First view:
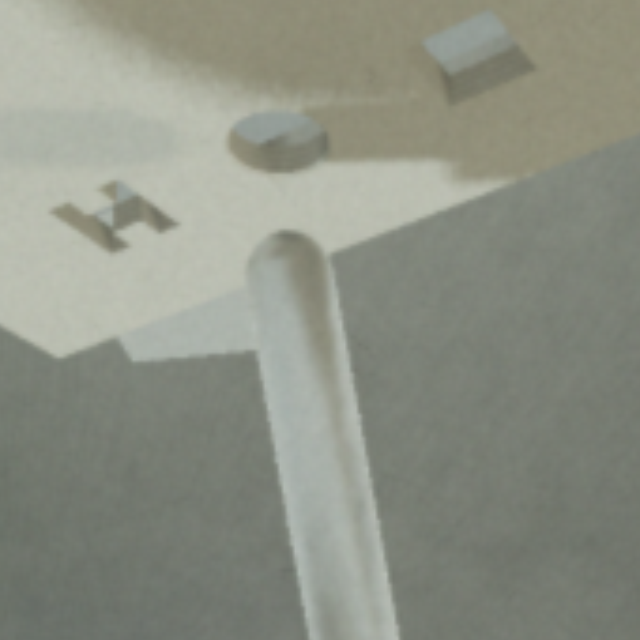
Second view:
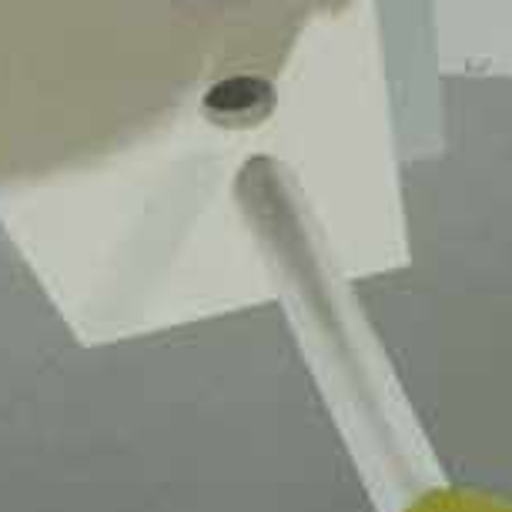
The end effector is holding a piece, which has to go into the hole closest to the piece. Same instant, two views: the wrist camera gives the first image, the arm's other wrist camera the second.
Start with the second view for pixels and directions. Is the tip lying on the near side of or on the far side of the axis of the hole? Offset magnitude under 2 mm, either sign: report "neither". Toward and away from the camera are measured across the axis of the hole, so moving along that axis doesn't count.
neither

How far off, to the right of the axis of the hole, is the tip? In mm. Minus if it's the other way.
0

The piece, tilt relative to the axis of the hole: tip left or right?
left

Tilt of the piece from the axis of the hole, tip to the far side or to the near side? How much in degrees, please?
far side, 5°

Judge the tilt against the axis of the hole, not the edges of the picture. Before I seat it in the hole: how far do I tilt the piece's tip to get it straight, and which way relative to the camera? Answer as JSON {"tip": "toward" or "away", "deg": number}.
{"tip": "toward", "deg": 5}
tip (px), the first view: (281, 235)
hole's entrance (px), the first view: (277, 145)
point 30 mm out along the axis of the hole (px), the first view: (281, 582)
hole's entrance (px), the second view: (240, 105)
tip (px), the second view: (253, 165)
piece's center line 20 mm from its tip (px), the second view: (340, 346)
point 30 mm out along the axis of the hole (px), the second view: (311, 411)
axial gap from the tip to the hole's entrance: 6 mm
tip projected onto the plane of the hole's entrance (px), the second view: (239, 103)
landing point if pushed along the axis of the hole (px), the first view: (280, 144)

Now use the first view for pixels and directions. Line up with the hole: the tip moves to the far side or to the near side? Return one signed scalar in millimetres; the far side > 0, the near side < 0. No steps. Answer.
0
